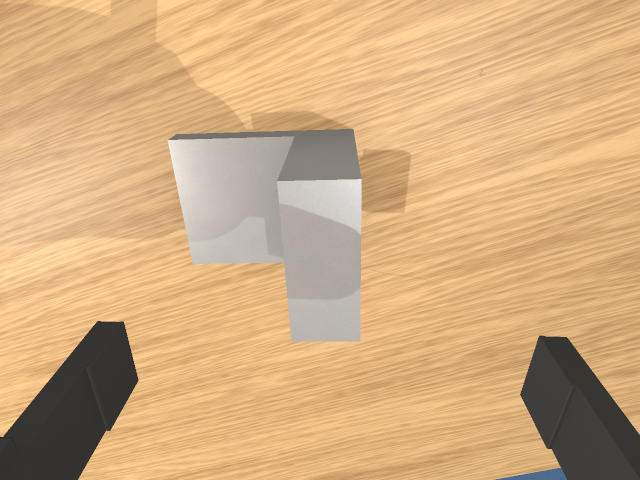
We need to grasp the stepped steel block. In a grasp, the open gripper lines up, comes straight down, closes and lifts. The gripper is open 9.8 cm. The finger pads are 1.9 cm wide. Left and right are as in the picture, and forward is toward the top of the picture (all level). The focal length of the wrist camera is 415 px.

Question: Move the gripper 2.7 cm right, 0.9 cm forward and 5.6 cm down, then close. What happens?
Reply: It's held firmly, and lifts cleanly.

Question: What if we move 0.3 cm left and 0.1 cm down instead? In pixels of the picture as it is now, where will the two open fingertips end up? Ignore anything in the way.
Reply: (122, 347) and (514, 361)

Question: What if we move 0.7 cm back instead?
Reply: (137, 371) and (522, 385)

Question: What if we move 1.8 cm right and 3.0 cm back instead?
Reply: (215, 434) and (569, 448)
